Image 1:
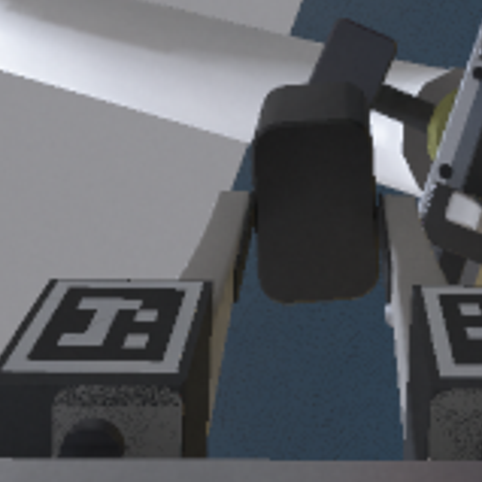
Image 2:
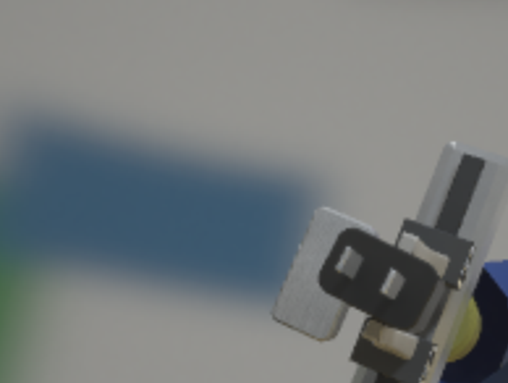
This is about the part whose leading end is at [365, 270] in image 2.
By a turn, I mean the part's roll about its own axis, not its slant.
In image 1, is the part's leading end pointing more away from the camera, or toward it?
away
